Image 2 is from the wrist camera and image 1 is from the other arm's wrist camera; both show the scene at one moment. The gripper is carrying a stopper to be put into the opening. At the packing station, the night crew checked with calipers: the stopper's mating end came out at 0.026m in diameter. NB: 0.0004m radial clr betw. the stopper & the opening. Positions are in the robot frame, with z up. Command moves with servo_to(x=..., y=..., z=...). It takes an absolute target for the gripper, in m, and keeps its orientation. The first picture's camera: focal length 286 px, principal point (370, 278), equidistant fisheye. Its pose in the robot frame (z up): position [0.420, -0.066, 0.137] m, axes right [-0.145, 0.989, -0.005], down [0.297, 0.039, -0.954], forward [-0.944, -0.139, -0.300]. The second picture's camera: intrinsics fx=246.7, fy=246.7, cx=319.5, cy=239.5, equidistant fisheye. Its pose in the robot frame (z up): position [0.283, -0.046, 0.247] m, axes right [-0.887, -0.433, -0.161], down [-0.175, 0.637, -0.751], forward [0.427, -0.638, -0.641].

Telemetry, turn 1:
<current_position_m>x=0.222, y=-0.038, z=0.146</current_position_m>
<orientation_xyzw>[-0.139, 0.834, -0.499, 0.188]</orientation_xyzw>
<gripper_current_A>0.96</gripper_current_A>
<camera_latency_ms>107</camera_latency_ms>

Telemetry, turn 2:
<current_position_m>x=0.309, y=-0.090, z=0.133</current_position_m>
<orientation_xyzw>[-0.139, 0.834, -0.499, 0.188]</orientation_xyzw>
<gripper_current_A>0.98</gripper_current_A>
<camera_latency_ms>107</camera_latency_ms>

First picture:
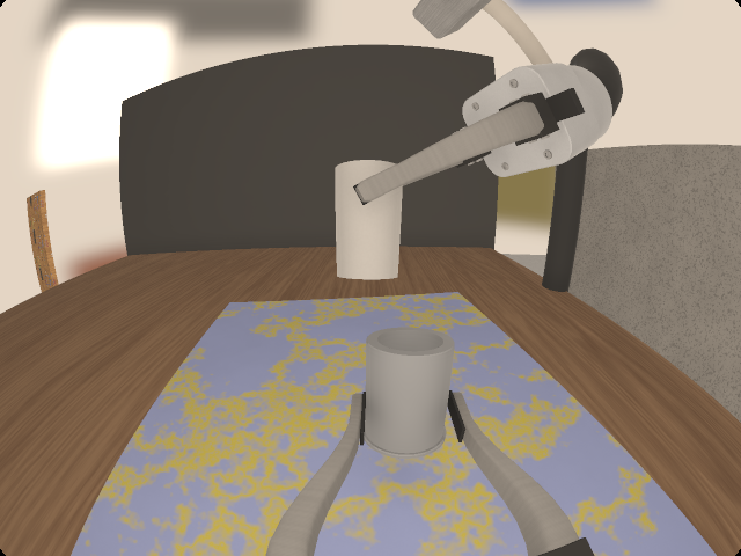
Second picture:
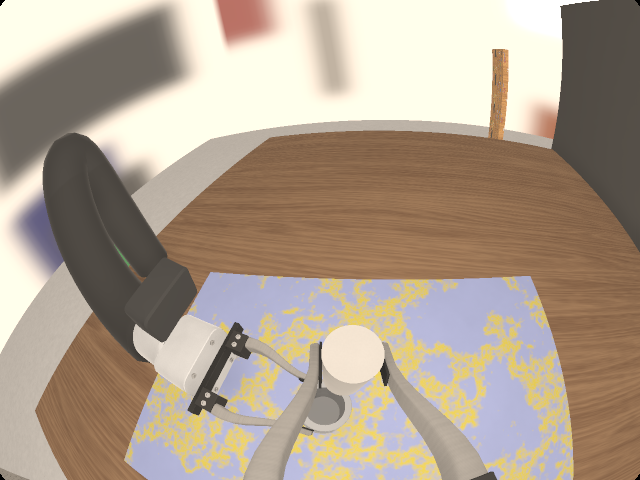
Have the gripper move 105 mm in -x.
servo_to(x=0.204, y=-0.090, z=0.133)
